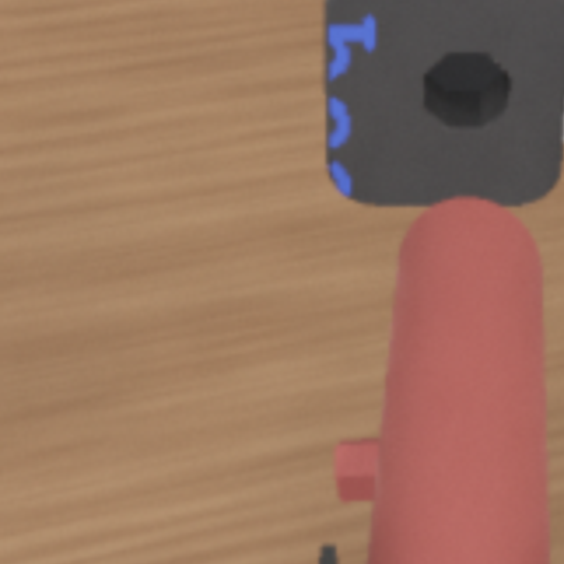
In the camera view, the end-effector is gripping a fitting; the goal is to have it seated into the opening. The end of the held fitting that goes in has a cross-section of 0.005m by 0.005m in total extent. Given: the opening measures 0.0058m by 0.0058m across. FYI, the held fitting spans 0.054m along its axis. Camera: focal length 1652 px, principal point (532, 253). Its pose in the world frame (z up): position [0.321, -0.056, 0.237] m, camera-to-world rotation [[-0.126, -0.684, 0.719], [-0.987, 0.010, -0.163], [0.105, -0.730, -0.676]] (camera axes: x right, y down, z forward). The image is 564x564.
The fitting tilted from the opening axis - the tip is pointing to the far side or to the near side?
Far side
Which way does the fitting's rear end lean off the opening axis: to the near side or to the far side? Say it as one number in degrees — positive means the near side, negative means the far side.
2
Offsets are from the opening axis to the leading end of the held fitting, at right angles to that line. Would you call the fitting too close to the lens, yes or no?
No
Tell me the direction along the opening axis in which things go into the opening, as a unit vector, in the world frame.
[0.99, -0.07, -0.14]
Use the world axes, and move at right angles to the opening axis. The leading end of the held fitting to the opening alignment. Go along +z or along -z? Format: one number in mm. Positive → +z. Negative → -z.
4.2
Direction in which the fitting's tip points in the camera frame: [-0.01, -0.55, 0.83]
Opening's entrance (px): (466, 92)
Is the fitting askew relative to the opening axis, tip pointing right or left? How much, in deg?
3° right
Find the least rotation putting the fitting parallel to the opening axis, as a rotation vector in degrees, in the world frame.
[0, -2, 3]
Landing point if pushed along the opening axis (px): (466, 145)
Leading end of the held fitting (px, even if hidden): (471, 226)
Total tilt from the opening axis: 4°
